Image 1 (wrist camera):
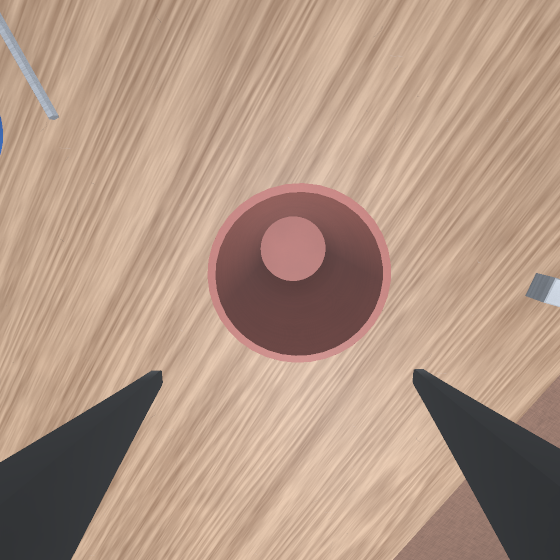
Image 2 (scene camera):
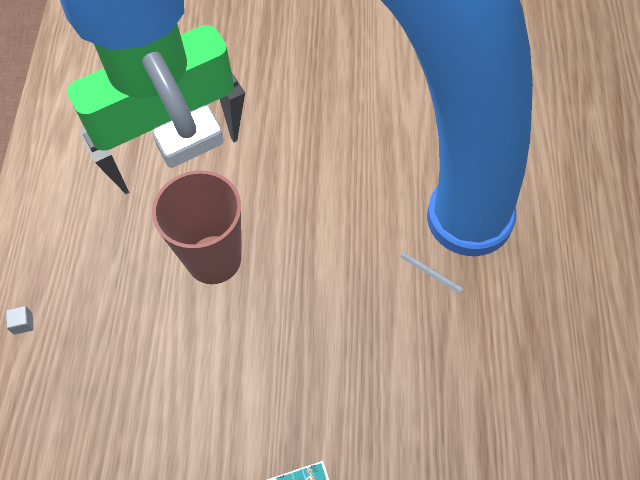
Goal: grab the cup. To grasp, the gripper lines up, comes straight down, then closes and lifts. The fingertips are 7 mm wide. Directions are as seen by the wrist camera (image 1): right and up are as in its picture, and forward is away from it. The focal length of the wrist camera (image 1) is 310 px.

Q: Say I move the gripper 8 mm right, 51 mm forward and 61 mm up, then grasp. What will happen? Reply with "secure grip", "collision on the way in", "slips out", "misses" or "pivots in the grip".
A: secure grip
